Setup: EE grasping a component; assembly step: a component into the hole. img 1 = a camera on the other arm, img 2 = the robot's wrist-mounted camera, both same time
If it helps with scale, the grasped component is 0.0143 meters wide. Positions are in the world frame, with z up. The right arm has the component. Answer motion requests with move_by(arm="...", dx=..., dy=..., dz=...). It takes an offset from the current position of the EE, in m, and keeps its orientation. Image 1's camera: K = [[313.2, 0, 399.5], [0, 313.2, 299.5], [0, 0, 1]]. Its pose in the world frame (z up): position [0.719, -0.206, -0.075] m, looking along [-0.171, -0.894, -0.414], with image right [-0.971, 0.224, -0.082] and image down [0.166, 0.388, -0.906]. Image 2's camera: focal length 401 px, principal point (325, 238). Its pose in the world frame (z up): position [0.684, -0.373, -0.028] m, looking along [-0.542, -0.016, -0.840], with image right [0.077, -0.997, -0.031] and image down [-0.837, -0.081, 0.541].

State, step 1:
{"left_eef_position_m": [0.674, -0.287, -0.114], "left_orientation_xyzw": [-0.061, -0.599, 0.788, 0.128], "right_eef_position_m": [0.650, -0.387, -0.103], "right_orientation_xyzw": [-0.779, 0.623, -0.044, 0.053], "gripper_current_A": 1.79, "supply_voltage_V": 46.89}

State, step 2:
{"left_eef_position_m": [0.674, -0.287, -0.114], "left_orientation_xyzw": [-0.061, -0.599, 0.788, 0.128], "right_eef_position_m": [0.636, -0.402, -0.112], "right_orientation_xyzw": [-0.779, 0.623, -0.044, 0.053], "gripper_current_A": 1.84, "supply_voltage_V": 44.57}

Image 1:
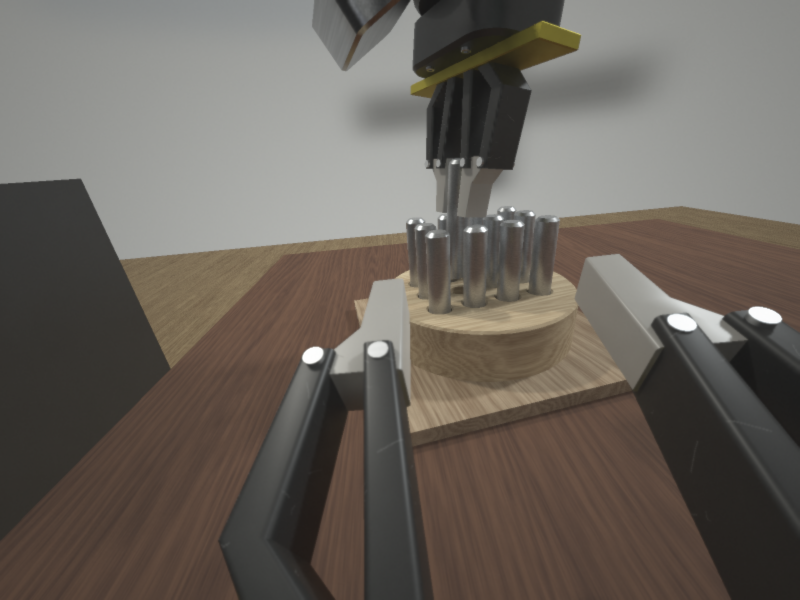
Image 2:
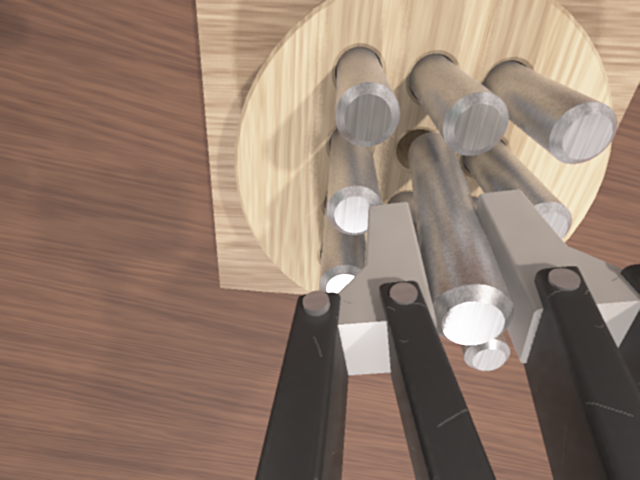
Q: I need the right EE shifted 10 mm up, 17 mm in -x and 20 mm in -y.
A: move_by(arm="right", dx=-0.017, dy=-0.020, dz=0.010)

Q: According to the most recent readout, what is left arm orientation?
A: [-0.061, -0.599, 0.788, 0.128]

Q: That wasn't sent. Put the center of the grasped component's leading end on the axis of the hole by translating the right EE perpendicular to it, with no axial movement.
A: move_by(arm="right", dx=-0.004, dy=0.002, dz=0.000)

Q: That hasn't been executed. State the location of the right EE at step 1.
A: [0.650, -0.387, -0.103]
